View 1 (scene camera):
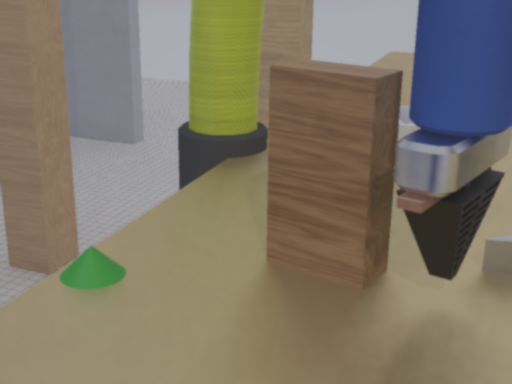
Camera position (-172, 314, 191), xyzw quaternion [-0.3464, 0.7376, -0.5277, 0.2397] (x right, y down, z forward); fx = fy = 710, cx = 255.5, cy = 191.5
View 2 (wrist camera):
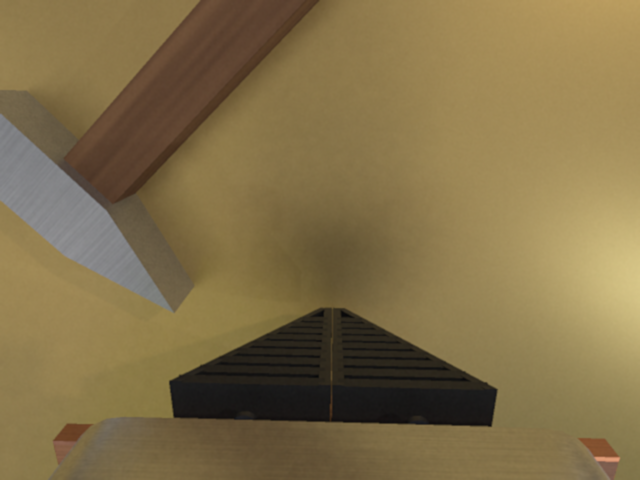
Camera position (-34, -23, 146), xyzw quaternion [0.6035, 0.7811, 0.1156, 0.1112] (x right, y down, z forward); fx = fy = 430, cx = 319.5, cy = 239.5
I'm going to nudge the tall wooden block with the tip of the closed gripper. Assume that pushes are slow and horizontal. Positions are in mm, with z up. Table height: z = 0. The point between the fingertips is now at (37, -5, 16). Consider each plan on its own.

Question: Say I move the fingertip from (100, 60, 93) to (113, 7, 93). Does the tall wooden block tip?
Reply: Yes.

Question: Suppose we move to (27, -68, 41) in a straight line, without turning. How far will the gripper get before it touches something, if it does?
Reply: All the way

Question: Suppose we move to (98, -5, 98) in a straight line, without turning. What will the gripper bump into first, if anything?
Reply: The tall wooden block

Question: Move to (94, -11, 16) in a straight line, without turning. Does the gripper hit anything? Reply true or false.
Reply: true
